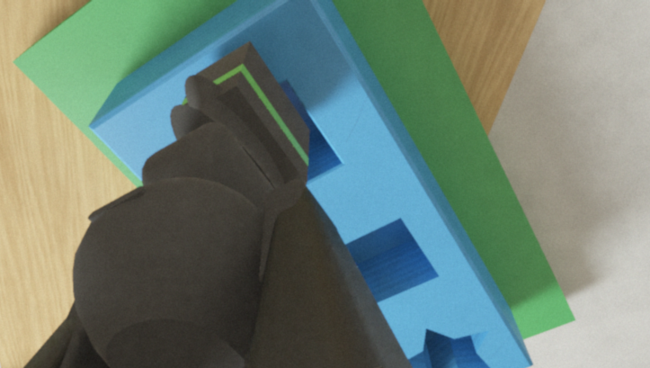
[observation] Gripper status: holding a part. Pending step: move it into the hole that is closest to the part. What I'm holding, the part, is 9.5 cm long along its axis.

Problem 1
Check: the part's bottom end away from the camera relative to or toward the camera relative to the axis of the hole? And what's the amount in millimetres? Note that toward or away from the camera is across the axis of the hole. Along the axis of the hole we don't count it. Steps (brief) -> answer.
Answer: Tip at (255, 100), hole at (287, 140)
Gap along the axis ≈ 3.6 mm
Pushed straight in, it lands at (255, 95)
Its miss has a component of 41.8 px toward the camera
Scale that way ≈ 2.95 px/mm
Offset = 41.8 / 2.95 = 14.2 mm
So: Toward, 14.2 mm

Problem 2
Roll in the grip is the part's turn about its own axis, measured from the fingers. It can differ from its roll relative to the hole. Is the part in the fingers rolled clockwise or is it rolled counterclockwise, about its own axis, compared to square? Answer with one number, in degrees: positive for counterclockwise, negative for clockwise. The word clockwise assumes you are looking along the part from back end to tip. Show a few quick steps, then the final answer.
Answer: Across its tip, its midline runs from (224, 57) to (282, 138)
Square in the fingers, that would run from (224, 57) to (282, 138)
So it's rolled about 0°
So: 0

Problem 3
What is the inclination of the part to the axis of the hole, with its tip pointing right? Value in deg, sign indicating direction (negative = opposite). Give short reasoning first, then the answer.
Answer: Tip at (255, 100)
50 mm back along its center line: (231, 202)
If it were straight, that would be at (239, 198)
The difference has a component of 7.3 px left
At about 4.59 px/mm, that's 7.3 / 4.59 = 1.6 mm
Its back end leans asin(1.6 / 50) = 2° that way, so its tip points right
So: 2

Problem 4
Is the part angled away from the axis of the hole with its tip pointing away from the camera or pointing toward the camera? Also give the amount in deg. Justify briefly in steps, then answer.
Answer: Tip at (255, 100)
50 mm back along its center line: (231, 202)
If it were straight, that would be at (239, 198)
The difference has a component of 4.3 px away from the camera
At about 3.7 px/mm, that's 4.3 / 3.7 = 1.2 mm
Its back end leans asin(1.2 / 50) = 1° that way, so its tip points toward the camera
So: Toward, 1°

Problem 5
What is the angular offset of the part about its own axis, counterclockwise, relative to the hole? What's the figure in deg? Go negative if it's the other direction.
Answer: -1
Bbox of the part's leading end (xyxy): [199, 42, 307, 151]
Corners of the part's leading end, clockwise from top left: (199, 72), (250, 42), (307, 126), (258, 151)
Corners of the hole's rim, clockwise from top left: (229, 115), (285, 81), (342, 164), (289, 192)
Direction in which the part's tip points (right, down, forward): [0.02, -0.62, 0.79]
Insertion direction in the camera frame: [-0.01, -0.60, 0.80]
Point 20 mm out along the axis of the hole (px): (286, 175)
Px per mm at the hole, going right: 3.2
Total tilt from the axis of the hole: 2°
